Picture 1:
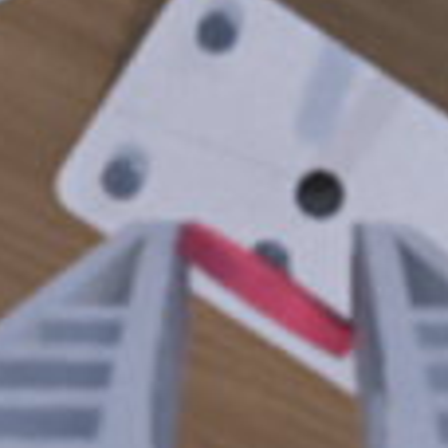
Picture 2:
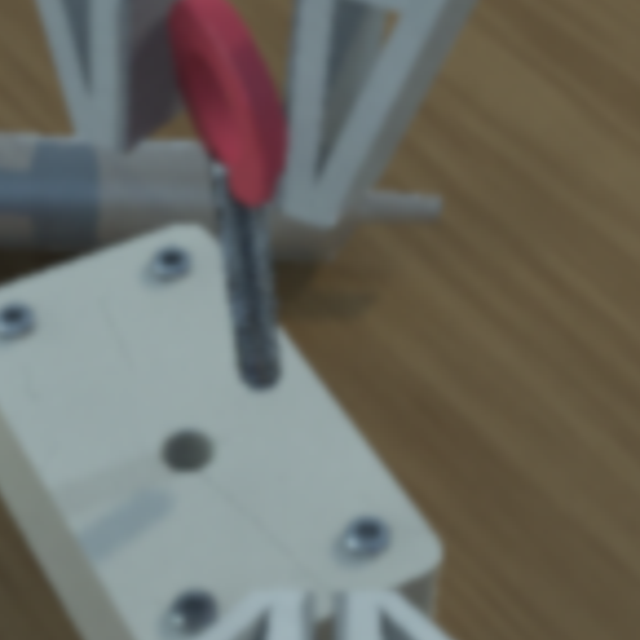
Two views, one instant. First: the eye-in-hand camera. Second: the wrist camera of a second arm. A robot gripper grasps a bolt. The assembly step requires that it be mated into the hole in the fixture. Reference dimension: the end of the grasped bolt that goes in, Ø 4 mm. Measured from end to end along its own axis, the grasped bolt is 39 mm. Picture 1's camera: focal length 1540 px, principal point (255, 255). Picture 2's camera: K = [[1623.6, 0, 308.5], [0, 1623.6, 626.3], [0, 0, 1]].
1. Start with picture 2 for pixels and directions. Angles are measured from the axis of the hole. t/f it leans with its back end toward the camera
true
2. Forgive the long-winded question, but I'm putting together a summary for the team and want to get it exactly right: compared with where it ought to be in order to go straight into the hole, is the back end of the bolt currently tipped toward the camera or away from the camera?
Toward
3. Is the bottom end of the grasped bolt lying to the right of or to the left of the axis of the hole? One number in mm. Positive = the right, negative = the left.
7.0
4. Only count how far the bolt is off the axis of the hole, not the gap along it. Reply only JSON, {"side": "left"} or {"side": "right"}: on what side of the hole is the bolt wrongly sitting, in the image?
{"side": "right"}
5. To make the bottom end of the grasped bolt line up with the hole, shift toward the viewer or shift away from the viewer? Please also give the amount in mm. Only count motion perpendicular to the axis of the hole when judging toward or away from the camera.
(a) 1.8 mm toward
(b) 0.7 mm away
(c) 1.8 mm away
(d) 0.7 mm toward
a
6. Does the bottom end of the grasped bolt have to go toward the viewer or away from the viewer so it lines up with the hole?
Toward
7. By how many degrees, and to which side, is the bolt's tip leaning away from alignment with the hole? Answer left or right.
3.3 degrees, right
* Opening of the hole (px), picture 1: (319, 194)
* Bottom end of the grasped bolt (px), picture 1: (268, 260)
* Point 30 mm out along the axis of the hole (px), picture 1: (331, 245)
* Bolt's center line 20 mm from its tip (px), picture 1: (268, 276)
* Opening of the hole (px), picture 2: (186, 450)
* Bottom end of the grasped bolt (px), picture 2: (260, 376)
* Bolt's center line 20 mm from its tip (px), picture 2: (241, 216)
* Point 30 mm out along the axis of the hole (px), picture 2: (164, 191)
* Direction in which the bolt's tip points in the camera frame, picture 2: [0.05, 0.49, 0.87]
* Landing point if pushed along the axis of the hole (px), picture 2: (261, 432)
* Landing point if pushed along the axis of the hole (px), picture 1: (268, 246)
